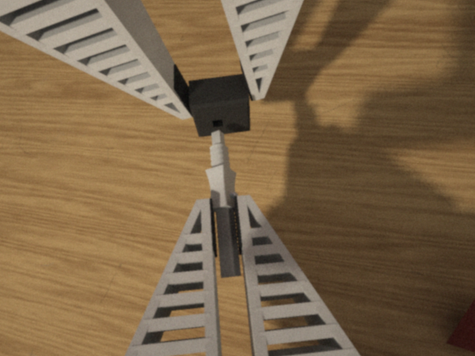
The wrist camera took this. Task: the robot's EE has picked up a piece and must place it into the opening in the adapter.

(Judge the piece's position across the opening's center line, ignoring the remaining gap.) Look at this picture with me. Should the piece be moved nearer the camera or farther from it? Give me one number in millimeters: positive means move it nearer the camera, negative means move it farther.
-1.2 mm
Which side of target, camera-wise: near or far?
Near.
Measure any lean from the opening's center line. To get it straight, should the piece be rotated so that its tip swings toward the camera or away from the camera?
Away from the camera
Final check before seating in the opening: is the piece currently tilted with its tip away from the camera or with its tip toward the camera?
It is tilted with its tip 8° toward the camera.
